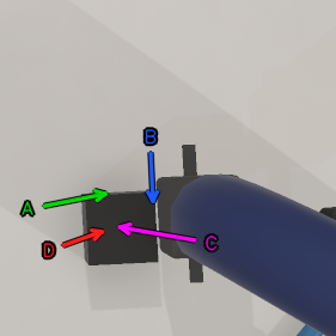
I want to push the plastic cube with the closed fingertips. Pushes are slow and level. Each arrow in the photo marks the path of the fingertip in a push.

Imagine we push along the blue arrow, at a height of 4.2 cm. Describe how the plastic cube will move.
It slides, and turns clockwise by about 10° (seen from above).
